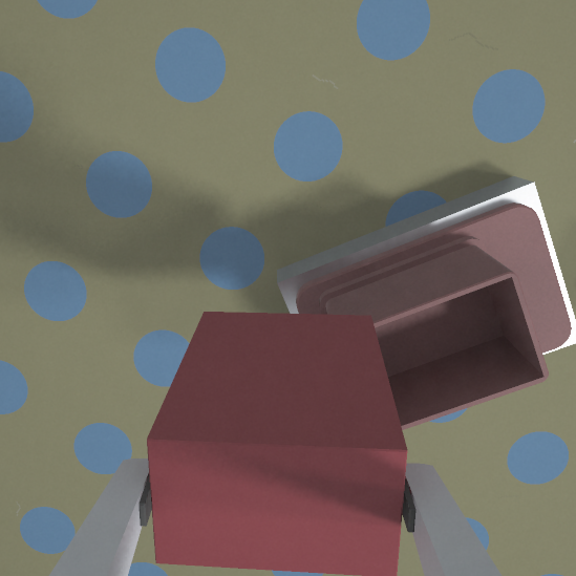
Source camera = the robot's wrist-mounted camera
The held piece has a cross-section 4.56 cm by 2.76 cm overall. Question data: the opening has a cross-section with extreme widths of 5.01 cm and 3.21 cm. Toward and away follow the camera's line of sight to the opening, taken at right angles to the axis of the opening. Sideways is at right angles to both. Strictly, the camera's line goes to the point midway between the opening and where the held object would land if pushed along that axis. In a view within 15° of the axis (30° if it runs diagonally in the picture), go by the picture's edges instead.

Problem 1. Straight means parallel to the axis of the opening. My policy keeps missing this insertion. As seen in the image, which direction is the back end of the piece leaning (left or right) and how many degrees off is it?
Left, 3 degrees

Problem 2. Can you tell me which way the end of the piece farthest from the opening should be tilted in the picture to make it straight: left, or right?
Right

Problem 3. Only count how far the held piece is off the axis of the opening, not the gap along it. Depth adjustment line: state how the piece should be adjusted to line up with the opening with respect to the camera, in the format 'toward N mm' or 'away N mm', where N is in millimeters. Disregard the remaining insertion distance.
away 17 mm

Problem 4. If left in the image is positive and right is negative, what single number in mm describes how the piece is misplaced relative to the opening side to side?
+41 mm

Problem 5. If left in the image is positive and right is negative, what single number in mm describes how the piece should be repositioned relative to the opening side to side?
-41 mm

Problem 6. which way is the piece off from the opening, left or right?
left

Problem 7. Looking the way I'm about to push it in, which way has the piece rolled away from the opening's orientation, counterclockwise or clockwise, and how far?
Clockwise, 23°.
